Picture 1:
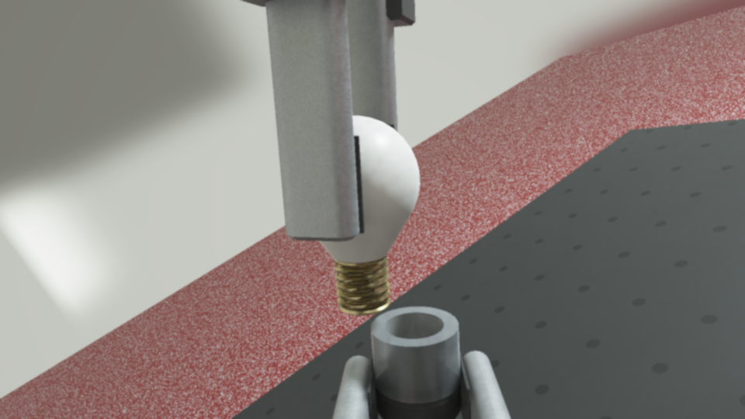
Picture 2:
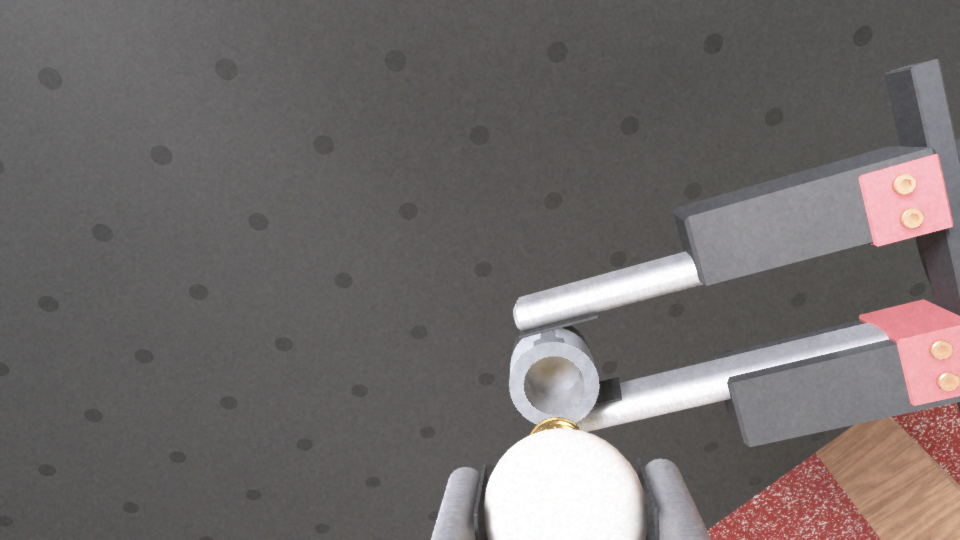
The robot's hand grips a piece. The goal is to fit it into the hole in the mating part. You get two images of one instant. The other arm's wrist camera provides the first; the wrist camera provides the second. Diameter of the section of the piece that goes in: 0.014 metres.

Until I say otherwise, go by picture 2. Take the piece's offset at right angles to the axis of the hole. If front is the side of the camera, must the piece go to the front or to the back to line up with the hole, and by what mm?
To the front, 12.8 mm.
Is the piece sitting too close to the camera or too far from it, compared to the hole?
Too far
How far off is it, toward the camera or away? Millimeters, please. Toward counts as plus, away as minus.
-12.8 mm
